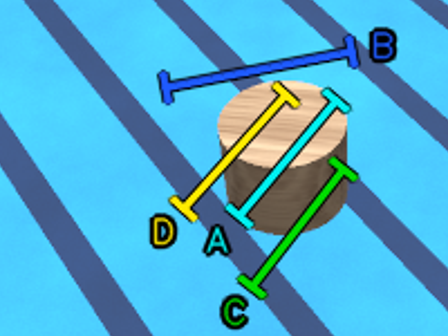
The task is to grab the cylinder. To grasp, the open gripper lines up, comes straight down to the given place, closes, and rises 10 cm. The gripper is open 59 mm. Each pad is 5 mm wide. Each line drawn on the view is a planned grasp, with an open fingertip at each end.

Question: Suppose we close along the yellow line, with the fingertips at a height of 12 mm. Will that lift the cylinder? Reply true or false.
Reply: false
